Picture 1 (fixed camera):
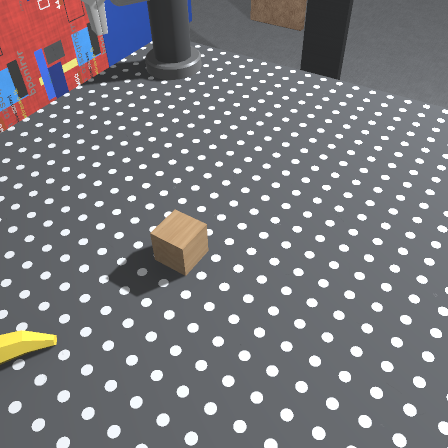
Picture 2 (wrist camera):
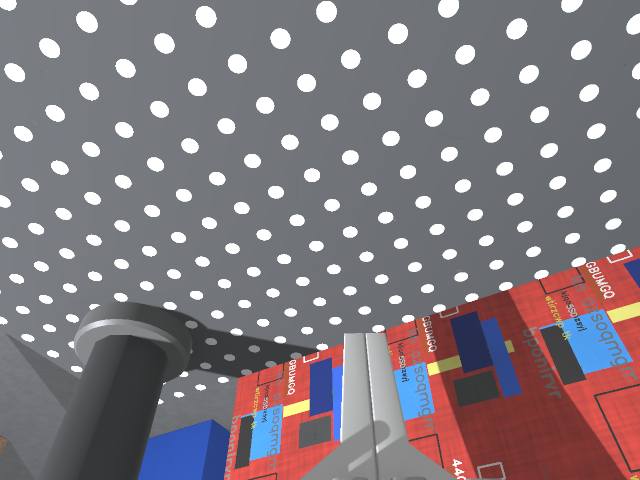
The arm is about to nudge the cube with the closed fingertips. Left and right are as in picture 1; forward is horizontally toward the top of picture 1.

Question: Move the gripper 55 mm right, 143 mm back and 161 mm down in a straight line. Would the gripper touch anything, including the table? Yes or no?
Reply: Yes
